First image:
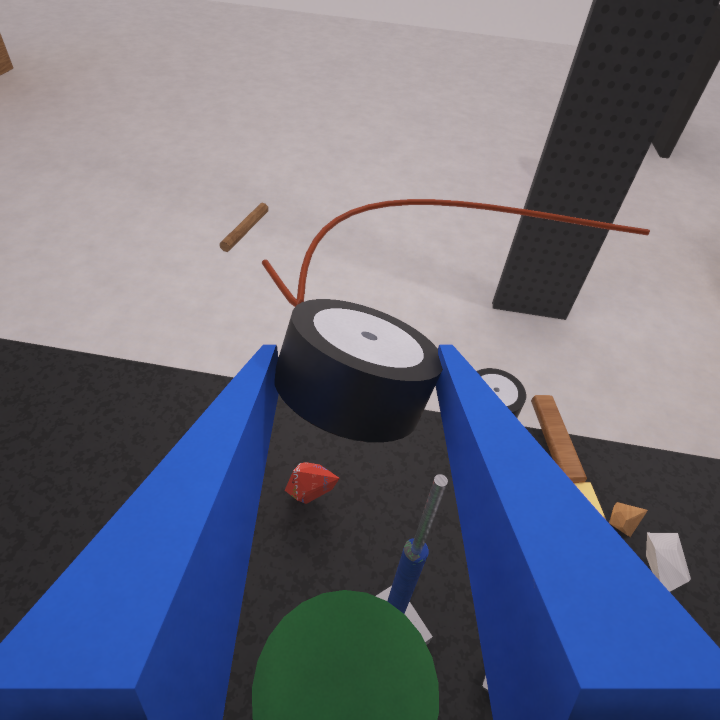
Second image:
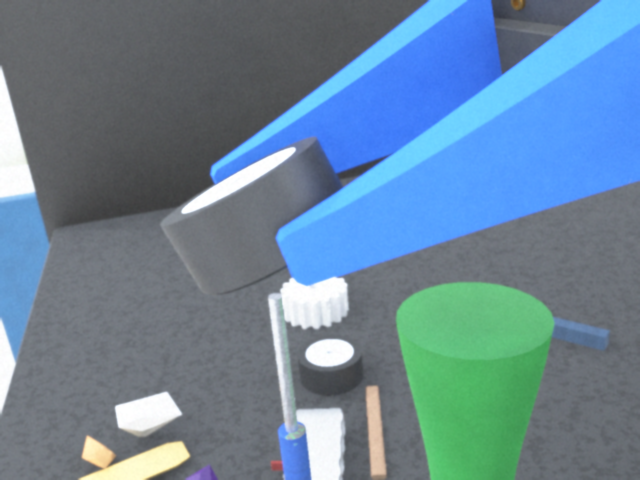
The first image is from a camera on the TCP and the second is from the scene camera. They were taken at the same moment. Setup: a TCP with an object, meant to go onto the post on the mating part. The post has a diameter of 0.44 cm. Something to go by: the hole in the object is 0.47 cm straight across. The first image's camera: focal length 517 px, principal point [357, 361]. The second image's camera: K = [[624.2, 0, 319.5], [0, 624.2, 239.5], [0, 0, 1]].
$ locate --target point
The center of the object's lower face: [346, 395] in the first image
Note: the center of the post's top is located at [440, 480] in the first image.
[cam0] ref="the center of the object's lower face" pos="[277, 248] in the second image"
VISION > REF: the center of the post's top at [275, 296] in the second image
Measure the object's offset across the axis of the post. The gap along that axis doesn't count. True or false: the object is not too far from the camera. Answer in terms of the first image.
False
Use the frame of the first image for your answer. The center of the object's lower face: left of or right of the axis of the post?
left
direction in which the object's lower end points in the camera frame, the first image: [-0.32, 0.84, 0.43]
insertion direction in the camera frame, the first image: [-0.07, 0.69, 0.72]
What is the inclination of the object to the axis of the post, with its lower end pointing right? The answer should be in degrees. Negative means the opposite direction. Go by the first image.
-10
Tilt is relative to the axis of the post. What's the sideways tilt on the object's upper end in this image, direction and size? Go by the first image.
Right, 10°
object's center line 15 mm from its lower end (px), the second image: [248, 196]
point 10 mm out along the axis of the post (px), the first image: [446, 463]
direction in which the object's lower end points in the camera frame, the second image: [0.47, 0.85, 0.25]
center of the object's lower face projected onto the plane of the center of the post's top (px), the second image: [290, 351]
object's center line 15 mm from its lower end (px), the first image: [363, 350]
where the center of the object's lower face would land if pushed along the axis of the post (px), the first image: [341, 454]
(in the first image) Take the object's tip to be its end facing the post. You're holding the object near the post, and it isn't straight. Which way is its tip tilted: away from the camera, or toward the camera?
toward
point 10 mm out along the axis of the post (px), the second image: [271, 268]
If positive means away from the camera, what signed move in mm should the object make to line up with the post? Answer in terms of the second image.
+33.1 mm
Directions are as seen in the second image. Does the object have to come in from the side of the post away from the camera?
No
